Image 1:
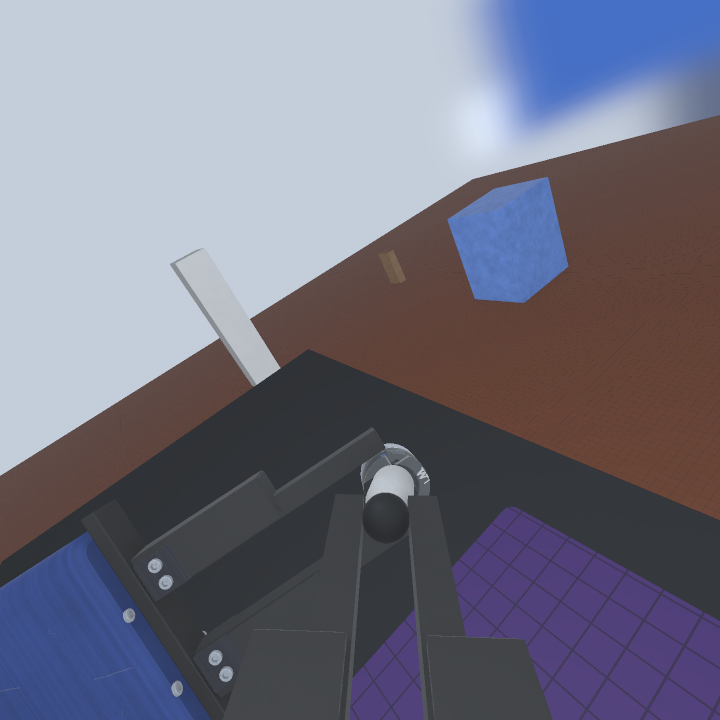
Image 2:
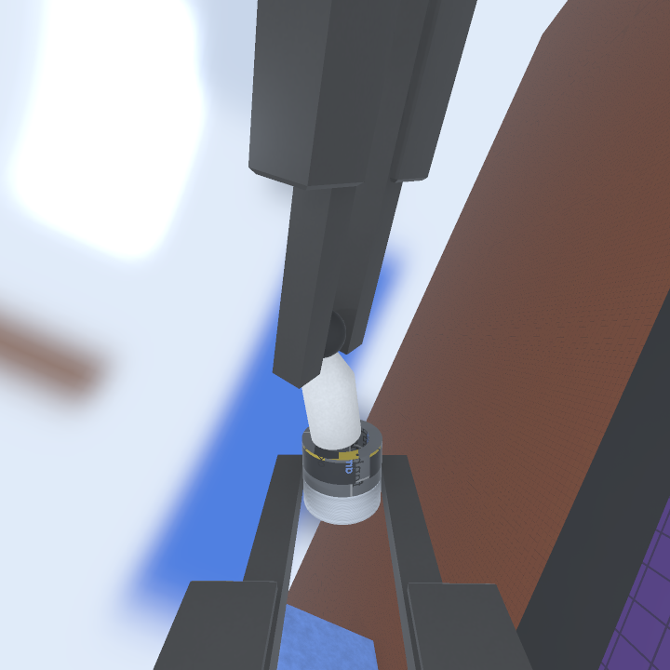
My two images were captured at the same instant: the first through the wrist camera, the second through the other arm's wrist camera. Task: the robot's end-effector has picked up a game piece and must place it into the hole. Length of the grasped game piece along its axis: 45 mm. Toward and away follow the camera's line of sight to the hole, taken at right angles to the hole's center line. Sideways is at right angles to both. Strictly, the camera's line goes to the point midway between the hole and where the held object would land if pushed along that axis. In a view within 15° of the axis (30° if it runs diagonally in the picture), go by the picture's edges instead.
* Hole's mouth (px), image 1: [397, 487]
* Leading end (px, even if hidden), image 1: [393, 485]
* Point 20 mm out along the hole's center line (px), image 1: [405, 503]
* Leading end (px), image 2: [336, 433]
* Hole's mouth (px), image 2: [342, 436]
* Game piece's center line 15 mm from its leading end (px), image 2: [330, 395]
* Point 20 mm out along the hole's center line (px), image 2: [342, 381]
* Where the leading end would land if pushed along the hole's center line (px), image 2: [336, 437]
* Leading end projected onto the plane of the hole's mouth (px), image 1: [392, 484]
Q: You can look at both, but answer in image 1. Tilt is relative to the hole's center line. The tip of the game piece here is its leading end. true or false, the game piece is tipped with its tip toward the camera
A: false
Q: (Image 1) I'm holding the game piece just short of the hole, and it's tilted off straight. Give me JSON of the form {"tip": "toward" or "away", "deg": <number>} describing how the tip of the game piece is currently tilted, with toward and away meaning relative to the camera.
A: {"tip": "away", "deg": 6}
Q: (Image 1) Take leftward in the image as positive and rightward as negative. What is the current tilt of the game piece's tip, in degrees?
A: -10°
